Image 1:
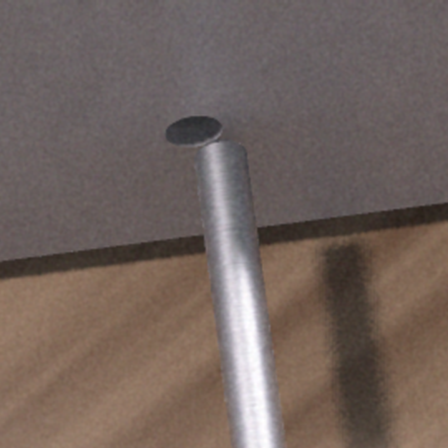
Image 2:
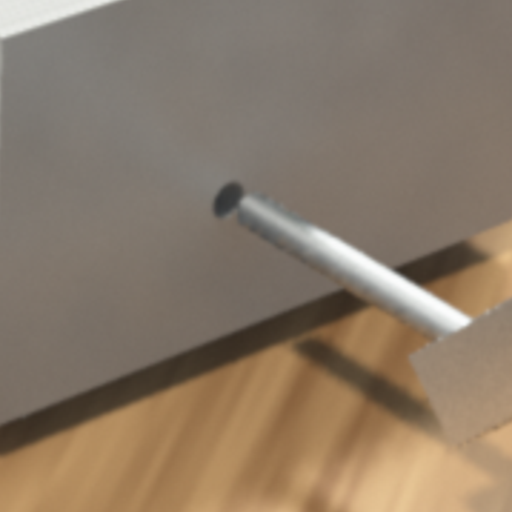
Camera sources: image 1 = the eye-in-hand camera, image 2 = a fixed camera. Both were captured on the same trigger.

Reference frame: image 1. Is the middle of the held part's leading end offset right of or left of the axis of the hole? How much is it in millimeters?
right, 2.2 mm

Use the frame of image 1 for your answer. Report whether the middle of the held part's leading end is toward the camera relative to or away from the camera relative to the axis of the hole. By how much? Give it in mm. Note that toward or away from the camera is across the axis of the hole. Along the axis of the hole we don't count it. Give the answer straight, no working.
away, 1.2 mm

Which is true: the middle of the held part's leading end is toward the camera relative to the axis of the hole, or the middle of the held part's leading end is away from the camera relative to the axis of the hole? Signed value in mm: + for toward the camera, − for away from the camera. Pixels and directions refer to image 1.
-1.2

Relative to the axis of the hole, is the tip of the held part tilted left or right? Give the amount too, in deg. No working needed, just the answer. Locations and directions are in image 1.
0°

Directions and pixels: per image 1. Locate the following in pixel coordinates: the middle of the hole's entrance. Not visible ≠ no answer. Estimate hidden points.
(193, 131)

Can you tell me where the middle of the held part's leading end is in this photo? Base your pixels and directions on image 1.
(219, 148)

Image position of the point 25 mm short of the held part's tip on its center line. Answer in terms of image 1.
(252, 401)

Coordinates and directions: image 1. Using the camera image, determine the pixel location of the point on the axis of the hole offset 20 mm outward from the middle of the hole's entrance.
(219, 333)

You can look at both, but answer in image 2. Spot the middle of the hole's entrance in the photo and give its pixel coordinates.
(228, 200)

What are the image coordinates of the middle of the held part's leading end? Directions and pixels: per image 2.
(247, 207)

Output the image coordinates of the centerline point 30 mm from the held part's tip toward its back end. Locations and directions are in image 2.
(405, 302)

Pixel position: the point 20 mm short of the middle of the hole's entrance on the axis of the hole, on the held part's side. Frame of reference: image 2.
(331, 262)

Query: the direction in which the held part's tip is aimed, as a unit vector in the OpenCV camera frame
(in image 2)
[-0.56, -0.45, 0.70]

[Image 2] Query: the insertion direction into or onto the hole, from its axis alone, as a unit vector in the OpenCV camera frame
[-0.56, -0.45, 0.70]

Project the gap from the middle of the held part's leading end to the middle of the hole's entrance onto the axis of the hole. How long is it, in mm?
1.4 mm

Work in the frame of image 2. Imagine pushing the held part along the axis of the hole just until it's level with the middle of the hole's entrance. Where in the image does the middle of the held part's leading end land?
(240, 202)

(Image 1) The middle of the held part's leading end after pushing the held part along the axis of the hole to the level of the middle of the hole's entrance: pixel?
(217, 134)
